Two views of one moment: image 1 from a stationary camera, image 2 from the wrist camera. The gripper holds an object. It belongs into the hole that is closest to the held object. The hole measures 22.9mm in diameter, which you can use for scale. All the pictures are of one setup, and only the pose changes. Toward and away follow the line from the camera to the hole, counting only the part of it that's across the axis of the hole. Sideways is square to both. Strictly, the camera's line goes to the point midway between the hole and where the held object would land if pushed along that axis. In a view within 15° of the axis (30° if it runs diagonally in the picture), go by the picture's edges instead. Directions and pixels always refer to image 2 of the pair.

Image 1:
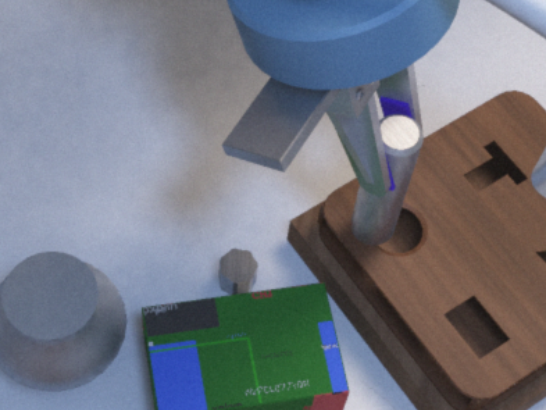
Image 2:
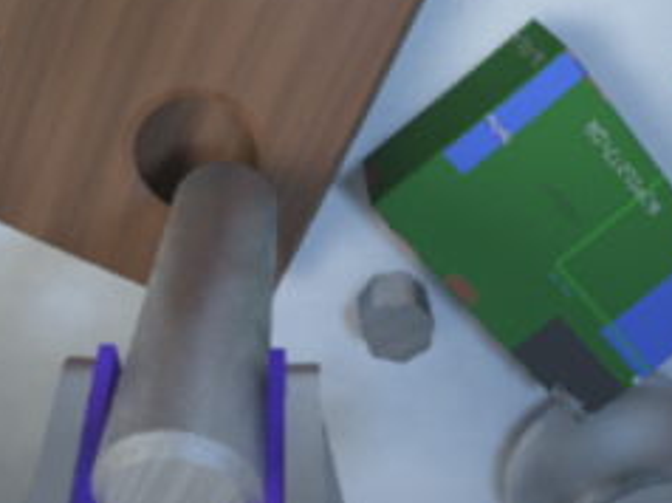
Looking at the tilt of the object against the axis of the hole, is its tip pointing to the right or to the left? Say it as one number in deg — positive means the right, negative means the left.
0
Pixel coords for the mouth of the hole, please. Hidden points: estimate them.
(194, 157)
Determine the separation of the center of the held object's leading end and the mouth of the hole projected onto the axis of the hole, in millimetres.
0 mm

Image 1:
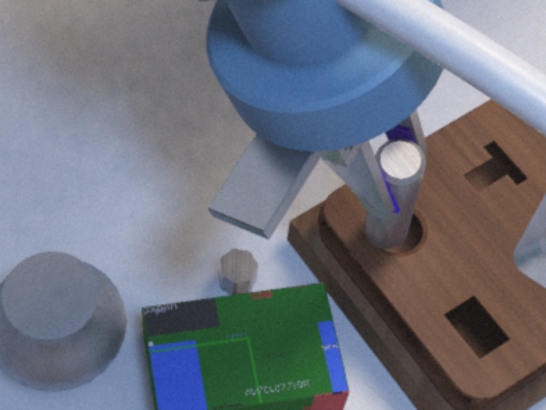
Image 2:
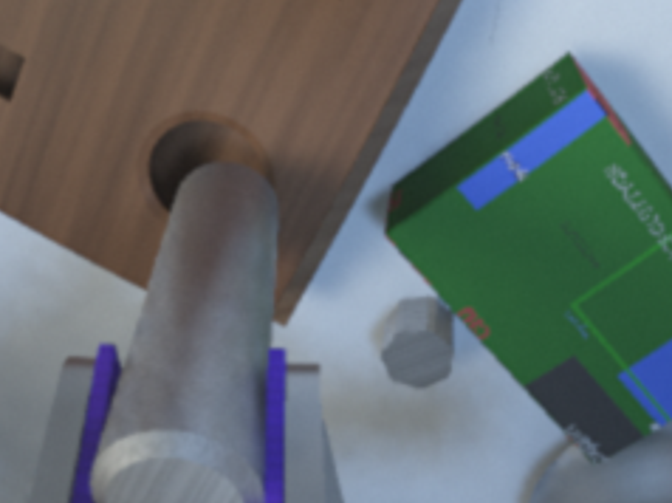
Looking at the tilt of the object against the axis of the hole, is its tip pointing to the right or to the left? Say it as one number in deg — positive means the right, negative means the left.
-8
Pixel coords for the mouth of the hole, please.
(204, 178)
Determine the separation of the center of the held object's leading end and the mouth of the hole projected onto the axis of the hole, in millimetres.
3 mm

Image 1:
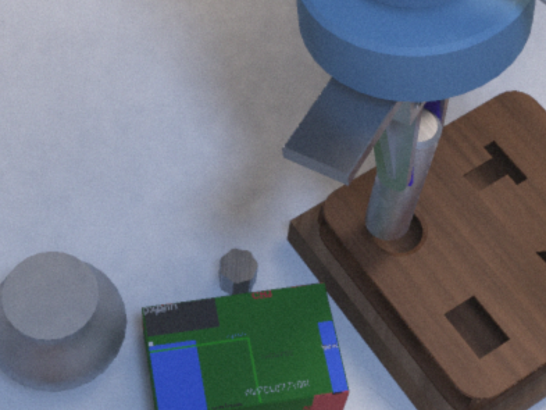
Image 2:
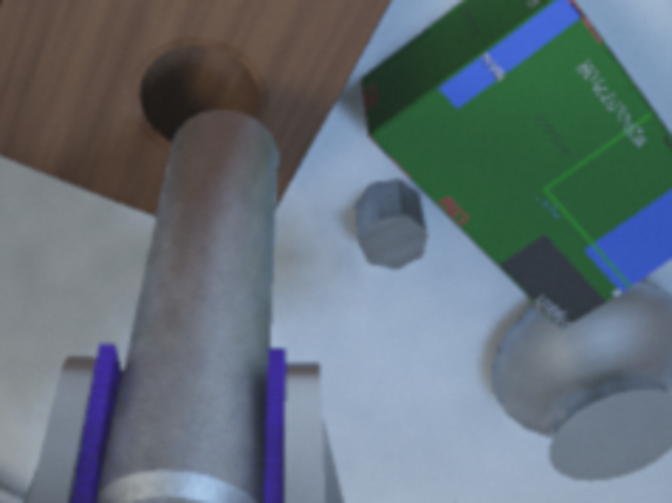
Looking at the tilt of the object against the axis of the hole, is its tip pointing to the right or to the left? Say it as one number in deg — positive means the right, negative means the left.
0
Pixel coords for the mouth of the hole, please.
(198, 101)
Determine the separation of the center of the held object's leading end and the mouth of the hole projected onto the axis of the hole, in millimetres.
11 mm
